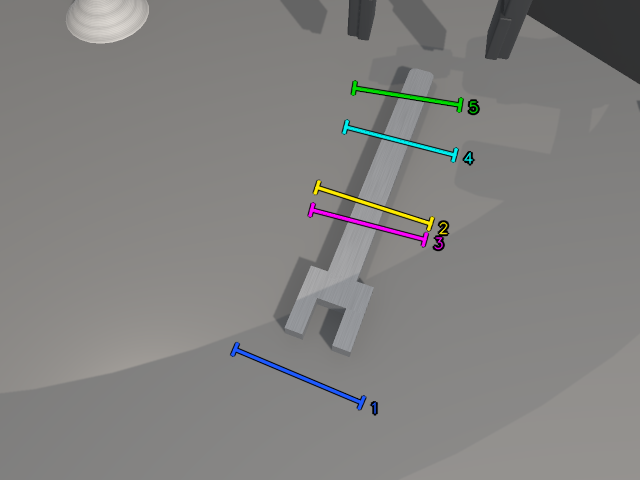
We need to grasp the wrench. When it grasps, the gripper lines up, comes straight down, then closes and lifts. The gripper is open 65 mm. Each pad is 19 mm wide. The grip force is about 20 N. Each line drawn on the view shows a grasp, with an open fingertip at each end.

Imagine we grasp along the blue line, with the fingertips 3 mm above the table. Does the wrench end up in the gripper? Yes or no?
No
